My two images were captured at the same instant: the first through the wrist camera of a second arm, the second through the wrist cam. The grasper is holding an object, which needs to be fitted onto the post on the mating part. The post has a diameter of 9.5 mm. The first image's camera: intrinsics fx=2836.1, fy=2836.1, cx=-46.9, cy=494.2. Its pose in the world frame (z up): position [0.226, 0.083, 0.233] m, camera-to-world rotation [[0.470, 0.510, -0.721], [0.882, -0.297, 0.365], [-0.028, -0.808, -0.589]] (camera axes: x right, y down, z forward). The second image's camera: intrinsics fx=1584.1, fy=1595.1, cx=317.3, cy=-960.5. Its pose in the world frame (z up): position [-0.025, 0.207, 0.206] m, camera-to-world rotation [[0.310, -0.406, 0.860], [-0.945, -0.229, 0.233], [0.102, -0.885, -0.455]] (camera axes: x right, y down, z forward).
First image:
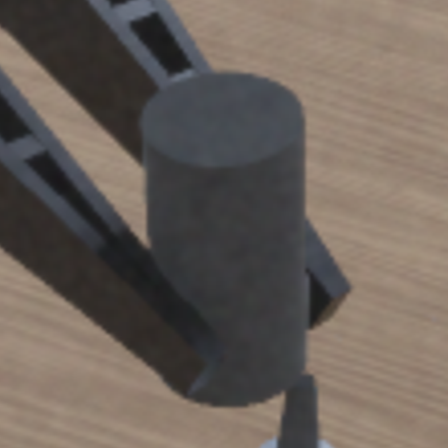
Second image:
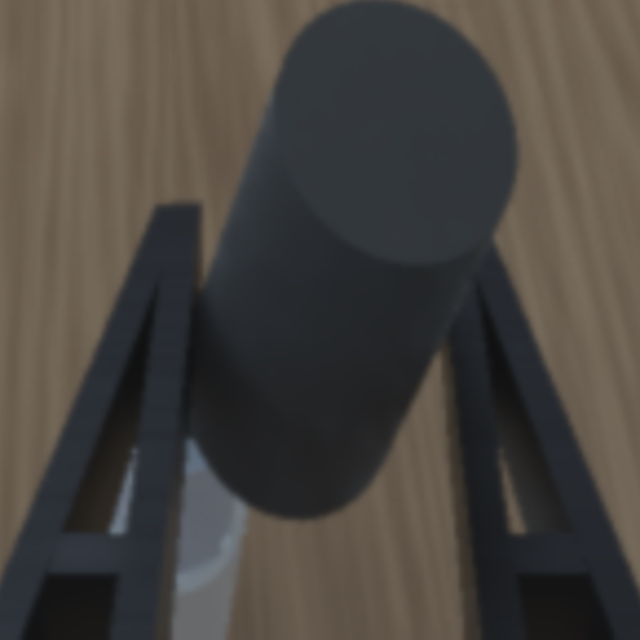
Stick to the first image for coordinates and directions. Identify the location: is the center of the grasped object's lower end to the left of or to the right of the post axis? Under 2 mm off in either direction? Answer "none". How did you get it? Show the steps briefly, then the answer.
Leading end at (231, 360), post at (301, 380)
Gap along the axis ≈ 3.7 mm
Pushed straight on, it lands at (229, 391)
Its miss has a component of 71.5 px to the left
Scale that way ≈ 10.06 px/mm
Offset = 71.5 / 10.06 = 7.1 mm
Final answer: Left

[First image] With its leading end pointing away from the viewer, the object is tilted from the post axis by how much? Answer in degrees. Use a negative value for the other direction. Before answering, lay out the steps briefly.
If it were straight, the object would be seen about 57° from end-on
It's seen about 50° from end-on
Its tail end leans 57 - 50 = 7° toward the viewer, so its leading end points away from the viewer
Final answer: 7

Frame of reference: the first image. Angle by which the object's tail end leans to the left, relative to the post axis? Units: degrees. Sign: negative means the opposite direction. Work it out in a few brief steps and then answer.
Leading end at (231, 360)
20 mm back along its center line: (225, 197)
If it were straight, that would be at (237, 183)
The difference has a component of 11.3 px to the left
At about 10.62 px/mm, that's 11.3 / 10.62 = 1.1 mm
Its tail end leans asin(1.1 / 20) = 3° that way, so its leading end points to the right
Final answer: 3

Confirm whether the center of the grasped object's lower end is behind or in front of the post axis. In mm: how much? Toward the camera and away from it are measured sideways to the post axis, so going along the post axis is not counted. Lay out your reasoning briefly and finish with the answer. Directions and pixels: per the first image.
The first image: leading end at (231, 360), post at (301, 380)
The second image: leading end at (289, 380), post at (197, 330)
Let g be the gap along the axis, d the offset away from the first image's camera, and s the offset to the right in the first image
s ≈ -7.1 mm
In the first image it looks 1.7 mm out along the axis: 0.83 g + 0.56 d + 0.01 s = 1.7
In the second image it looks -1.8 mm out along the axis: 0.4 g - 0.61 d + 0.68 s = -1.8
Solving: g = 3.8 mm, d = -2.5 mm
Final answer: In front, 2.5 mm
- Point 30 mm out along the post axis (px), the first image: (316, 115)
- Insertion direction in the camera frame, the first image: [0.03, 0.81, 0.59]
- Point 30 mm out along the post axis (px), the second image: (230, 79)
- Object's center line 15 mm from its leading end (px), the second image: (341, 255)
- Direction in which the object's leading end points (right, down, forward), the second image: [-0.23, 0.88, 0.42]
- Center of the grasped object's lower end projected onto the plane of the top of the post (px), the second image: (284, 408)
